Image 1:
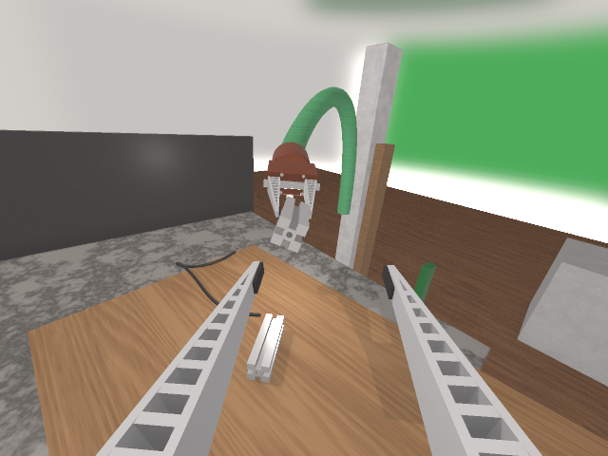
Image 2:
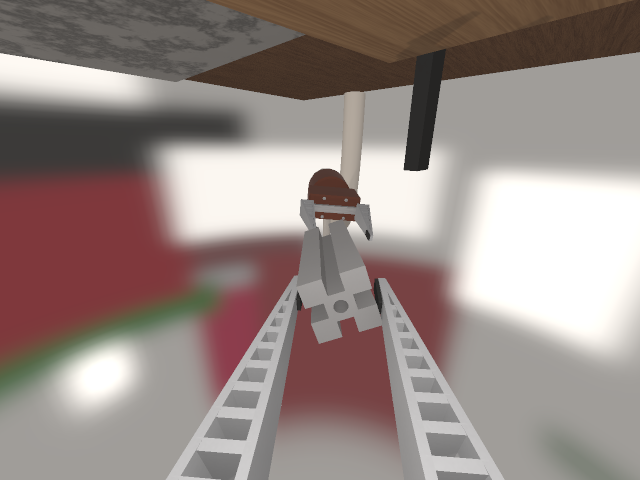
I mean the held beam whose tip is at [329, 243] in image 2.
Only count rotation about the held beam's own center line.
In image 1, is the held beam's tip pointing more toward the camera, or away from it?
toward
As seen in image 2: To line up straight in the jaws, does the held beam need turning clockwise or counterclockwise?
clockwise
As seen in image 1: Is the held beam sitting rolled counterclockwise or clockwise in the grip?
clockwise
